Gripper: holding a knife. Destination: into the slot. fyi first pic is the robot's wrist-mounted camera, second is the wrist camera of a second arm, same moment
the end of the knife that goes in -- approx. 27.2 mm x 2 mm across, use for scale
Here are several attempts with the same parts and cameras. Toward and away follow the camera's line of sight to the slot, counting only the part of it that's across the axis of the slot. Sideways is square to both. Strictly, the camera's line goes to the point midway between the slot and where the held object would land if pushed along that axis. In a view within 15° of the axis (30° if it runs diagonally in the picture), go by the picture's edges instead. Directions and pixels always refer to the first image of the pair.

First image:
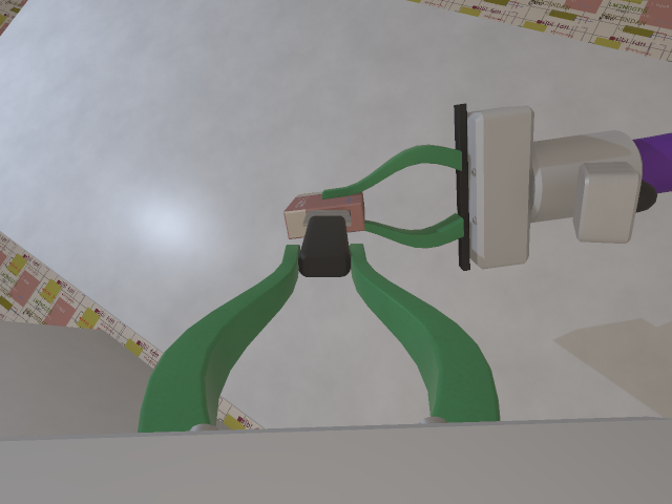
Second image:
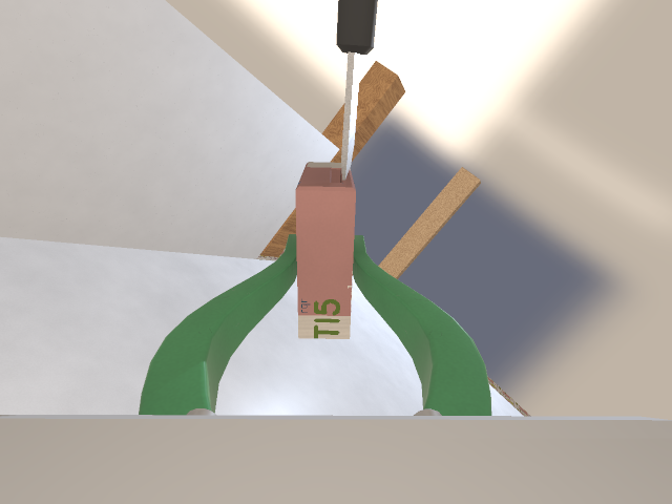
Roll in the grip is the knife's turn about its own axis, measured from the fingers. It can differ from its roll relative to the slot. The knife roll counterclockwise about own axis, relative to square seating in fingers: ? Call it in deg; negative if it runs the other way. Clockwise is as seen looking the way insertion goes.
0
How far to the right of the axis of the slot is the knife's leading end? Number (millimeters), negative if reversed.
-1.8
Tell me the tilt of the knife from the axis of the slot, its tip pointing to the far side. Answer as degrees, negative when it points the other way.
4
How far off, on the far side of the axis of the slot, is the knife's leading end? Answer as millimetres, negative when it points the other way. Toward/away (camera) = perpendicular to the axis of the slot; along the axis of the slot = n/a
-3.6
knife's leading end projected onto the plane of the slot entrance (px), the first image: (328, 210)
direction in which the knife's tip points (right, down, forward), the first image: [-0.02, -0.31, 0.95]

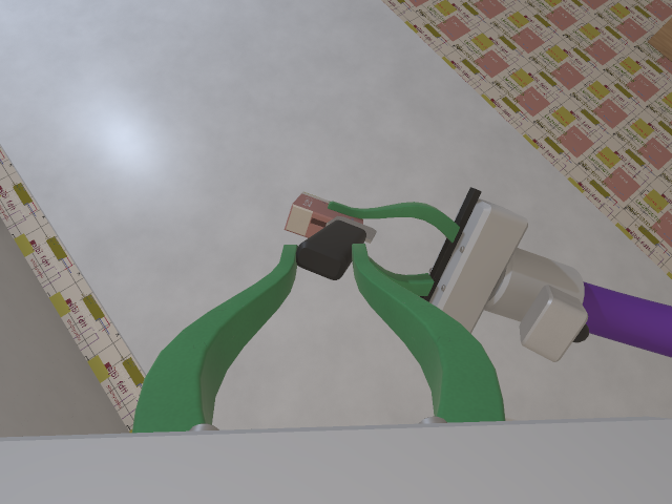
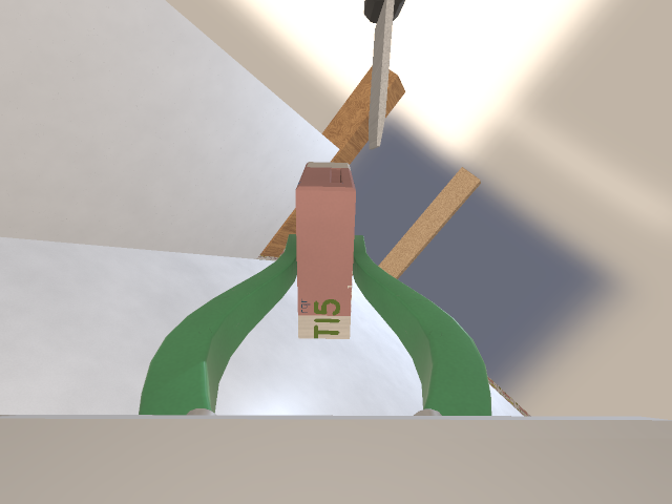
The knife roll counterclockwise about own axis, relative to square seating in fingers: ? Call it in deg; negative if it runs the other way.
-20
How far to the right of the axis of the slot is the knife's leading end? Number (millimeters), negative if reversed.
19.2
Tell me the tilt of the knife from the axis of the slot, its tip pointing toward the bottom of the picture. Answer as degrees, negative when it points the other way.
5
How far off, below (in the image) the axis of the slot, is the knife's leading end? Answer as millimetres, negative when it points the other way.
-5.9
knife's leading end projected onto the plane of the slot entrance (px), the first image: (358, 219)
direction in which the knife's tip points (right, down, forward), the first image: [0.18, -0.22, 0.96]
